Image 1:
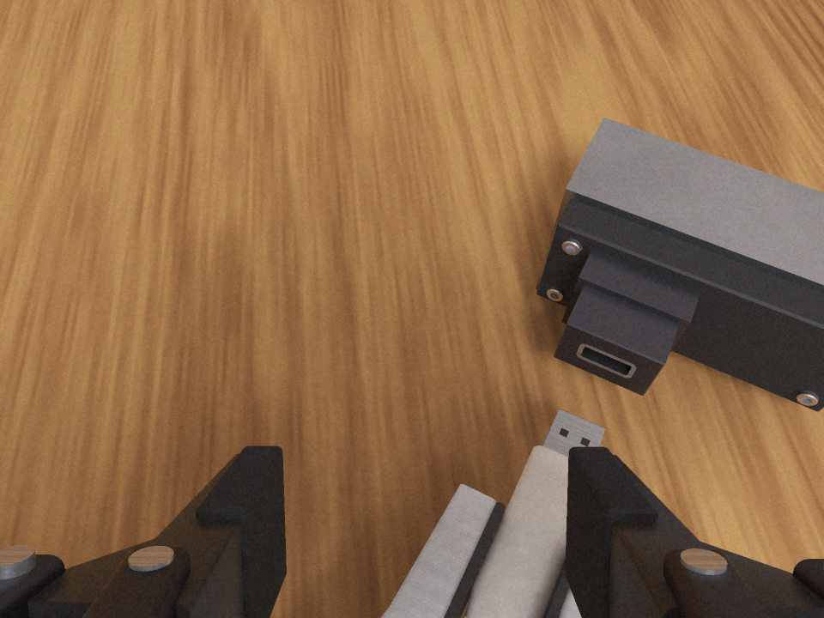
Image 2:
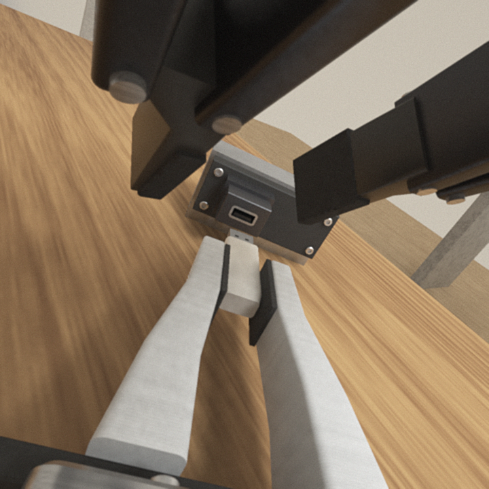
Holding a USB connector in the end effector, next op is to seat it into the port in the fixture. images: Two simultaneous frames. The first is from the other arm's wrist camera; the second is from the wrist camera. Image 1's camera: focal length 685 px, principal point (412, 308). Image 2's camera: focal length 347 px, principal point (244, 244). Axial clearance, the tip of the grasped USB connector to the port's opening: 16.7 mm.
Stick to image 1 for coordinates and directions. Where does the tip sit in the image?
(580, 421)
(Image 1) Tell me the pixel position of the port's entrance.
(605, 360)
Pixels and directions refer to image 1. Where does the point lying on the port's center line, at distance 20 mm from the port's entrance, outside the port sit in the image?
(578, 426)
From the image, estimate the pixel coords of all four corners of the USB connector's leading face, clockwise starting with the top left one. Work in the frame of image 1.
(559, 407), (606, 428), (602, 435), (556, 415)
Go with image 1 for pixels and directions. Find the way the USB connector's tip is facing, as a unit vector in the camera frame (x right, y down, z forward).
[0.46, -0.74, 0.50]
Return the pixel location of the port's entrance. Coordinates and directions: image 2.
(243, 215)
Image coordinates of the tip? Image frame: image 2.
(240, 236)
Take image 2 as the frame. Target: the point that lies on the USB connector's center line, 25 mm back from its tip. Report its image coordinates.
(239, 263)
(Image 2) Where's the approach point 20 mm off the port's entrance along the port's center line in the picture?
(243, 232)
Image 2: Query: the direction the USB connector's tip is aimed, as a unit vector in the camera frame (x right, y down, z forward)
[0.00, -0.48, 0.88]
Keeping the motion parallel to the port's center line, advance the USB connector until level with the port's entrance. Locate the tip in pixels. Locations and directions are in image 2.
(240, 222)
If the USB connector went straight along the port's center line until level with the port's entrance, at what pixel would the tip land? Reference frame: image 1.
(602, 368)
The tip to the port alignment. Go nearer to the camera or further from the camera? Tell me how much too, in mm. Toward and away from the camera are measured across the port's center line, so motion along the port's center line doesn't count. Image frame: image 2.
3.6 mm nearer
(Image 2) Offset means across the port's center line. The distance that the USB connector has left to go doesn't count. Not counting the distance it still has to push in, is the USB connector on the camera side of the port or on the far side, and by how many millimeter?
On the far side, 3.6 mm.
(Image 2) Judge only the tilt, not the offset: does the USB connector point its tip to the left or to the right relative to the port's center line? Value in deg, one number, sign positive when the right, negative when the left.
0
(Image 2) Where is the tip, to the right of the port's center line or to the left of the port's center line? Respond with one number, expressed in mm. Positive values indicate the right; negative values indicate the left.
-1.4
